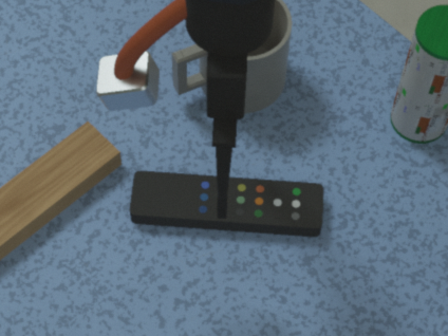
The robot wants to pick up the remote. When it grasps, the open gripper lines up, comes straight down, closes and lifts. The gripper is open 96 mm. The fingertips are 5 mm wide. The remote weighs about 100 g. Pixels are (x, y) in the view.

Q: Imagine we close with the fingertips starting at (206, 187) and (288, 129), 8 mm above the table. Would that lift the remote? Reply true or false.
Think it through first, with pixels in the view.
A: Way in: a finger hits the remote at (198, 184).
Answer: false
